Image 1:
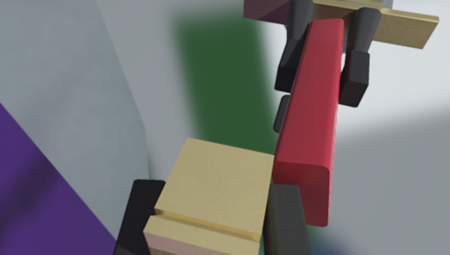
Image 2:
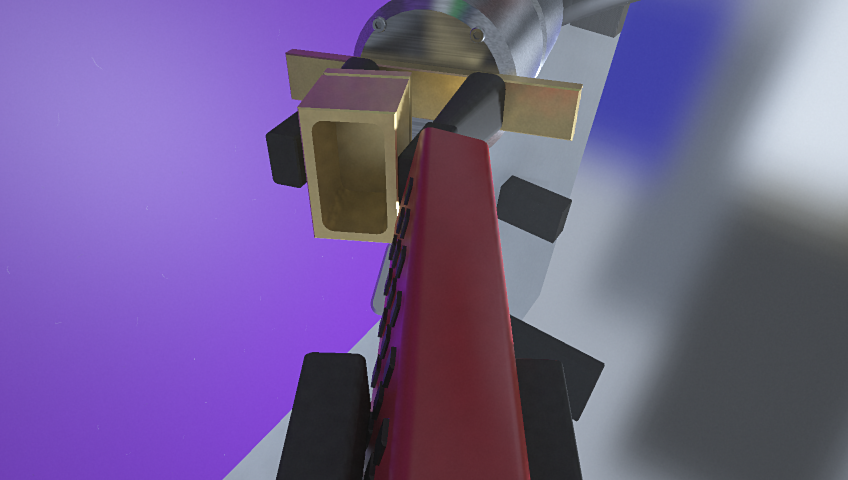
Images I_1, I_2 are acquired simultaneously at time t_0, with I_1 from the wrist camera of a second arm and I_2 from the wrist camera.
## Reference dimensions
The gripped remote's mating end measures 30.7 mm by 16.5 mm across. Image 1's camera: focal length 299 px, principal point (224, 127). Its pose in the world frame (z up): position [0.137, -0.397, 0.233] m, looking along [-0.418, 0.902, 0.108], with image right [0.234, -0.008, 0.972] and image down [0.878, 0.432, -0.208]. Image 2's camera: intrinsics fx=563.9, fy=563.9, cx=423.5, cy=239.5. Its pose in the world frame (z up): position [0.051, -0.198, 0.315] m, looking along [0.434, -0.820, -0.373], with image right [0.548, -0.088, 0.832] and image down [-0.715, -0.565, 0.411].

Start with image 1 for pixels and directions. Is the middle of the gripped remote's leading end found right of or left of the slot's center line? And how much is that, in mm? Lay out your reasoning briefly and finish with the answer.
Tip at (300, 196), slot at (227, 186)
Gap along the axis ≈ 3.1 mm
Pushed straight in, it lands at (300, 205)
Its miss has a component of 75.1 px right
Scale that way ≈ 3.31 px/mm
Offset = 75.1 / 3.31 = 22.7 mm
Answer: 22.7 mm right
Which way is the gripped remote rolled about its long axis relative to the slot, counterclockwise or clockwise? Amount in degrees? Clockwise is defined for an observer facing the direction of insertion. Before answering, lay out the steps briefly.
Across its tip, its midline runs from (274, 192) to (328, 200)
Matched to the slot, that would run from (274, 189) to (327, 204)
So it's rolled about 14° clockwise
Answer: 14 degrees clockwise
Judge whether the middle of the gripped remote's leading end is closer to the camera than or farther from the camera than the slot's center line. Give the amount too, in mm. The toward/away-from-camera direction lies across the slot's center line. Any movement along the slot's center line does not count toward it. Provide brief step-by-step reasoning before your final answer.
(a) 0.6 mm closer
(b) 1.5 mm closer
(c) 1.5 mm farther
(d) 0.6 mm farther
Image 1: tip at (300, 196), slot at (227, 186)
Image 2: tip at (439, 189), slot at (351, 181)
Let g be the gap along the axis, d the offset away from image 1's camera, and s the offset to the right in image 1
s ≈ 22.7 mm
In image 1 it looks 3.5 mm out along the axis: 0.82 g - 0.56 d + 0.08 s = 3.5
In image 2 it looks -7.0 mm out along the axis: 0.54 g - 0.78 d - 0.33 s = -7.0
Solving: g = 3.1 mm, d = 1.5 mm
Answer: c
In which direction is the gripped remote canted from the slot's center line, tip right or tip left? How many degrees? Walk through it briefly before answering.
Tip at (300, 196)
50 mm back along its center line: (317, 100)
If it were straight, that would be at (307, 99)
The difference has a component of 9.4 px right
At about 2.42 px/mm, that's 9.4 / 2.42 = 3.9 mm
Its rear end leans asin(3.9 / 50) = 4° that way, so its tip points left
Answer: 4 degrees left
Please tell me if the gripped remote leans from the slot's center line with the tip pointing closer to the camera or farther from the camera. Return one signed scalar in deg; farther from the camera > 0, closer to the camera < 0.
+1
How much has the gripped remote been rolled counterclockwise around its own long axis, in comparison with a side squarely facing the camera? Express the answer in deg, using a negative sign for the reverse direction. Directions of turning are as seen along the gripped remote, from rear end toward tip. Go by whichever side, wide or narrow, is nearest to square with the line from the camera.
-8
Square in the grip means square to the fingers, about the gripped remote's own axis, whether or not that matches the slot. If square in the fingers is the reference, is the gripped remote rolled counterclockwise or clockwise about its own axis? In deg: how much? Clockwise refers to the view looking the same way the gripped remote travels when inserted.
14 degrees clockwise
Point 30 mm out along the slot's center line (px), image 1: (245, 123)
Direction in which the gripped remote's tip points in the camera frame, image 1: [-0.31, 0.66, -0.69]
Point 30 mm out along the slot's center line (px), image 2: (320, 251)
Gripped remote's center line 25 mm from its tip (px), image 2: (438, 251)
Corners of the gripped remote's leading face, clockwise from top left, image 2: (422, 124), (491, 142), (454, 245), (393, 231)
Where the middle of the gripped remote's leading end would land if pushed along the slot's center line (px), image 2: (440, 183)
